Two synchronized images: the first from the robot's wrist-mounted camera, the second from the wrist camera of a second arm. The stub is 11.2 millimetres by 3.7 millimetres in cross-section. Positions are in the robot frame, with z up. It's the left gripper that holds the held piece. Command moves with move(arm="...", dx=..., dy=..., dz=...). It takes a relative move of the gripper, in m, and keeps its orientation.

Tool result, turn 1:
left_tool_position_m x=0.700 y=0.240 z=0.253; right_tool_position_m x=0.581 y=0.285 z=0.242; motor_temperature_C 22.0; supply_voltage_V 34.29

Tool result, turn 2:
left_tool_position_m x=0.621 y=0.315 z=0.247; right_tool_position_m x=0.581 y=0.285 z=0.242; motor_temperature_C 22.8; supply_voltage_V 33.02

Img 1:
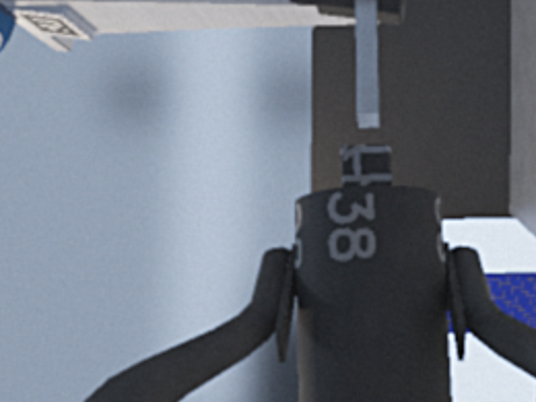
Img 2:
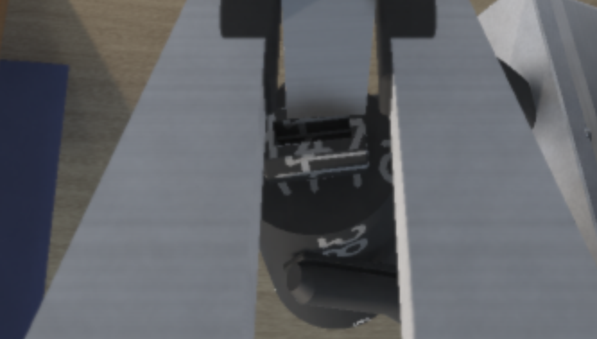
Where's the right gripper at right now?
x=0.581 y=0.285 z=0.242
